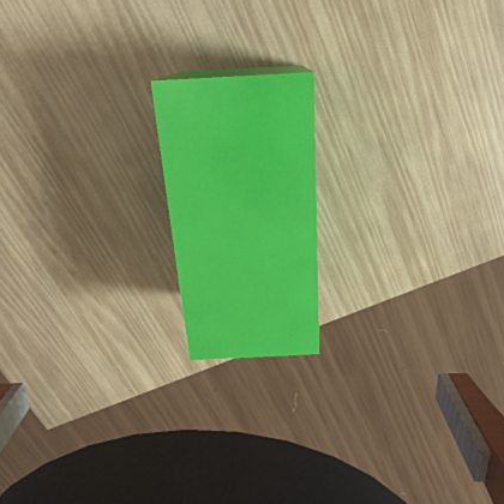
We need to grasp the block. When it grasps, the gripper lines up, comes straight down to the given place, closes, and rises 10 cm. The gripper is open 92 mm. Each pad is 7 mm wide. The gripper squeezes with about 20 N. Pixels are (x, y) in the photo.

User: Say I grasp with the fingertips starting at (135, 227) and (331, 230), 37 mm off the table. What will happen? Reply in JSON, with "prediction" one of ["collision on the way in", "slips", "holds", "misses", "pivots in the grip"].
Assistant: {"prediction": "holds"}
